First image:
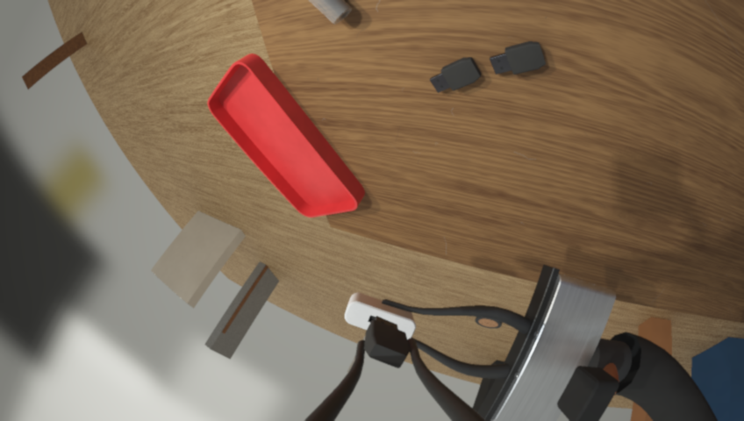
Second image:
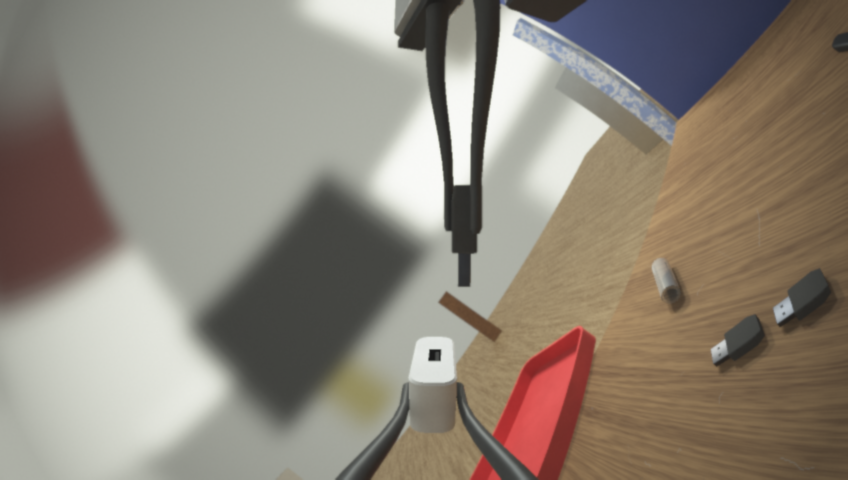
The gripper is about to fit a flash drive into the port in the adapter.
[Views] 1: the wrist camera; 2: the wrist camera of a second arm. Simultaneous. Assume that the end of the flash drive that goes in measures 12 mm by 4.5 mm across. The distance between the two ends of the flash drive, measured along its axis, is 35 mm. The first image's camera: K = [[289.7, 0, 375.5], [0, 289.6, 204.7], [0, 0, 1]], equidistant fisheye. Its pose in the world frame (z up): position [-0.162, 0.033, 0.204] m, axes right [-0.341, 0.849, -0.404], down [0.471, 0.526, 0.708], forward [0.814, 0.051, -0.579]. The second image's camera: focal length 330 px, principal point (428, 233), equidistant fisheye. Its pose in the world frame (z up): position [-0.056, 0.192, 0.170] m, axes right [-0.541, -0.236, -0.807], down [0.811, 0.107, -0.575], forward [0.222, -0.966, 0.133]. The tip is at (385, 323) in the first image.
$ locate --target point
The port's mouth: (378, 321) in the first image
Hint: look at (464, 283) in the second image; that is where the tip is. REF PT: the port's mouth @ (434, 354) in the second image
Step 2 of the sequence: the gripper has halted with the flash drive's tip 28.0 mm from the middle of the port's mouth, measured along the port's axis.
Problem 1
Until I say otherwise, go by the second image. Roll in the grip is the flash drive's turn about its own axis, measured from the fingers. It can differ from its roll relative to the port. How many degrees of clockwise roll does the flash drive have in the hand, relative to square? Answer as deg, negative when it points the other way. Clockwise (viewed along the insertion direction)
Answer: 28
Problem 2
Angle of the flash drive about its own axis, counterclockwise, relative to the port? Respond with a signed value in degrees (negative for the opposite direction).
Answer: -5
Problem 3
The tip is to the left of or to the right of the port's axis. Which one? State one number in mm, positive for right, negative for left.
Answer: 10.8
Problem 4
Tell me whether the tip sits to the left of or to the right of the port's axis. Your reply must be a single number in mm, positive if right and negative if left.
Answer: 10.8
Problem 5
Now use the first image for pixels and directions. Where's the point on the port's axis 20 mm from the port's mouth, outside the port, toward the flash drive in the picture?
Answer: (378, 334)
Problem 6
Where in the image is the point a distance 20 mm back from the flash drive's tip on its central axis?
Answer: (386, 340)
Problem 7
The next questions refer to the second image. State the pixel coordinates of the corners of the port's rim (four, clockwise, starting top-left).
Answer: (429, 348), (441, 348), (441, 361), (427, 361)
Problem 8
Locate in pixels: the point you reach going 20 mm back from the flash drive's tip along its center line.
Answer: (464, 229)
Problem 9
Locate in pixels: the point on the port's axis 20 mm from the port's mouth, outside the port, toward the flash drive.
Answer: (435, 305)
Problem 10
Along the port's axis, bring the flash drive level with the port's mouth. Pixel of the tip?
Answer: (463, 354)
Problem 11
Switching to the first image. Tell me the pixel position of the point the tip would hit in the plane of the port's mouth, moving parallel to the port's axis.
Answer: (384, 306)
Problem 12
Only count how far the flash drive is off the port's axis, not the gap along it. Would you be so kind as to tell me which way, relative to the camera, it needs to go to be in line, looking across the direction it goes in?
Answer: Away from the camera
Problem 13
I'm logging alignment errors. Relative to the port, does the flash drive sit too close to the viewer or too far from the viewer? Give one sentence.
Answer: It sits too close to the viewer.
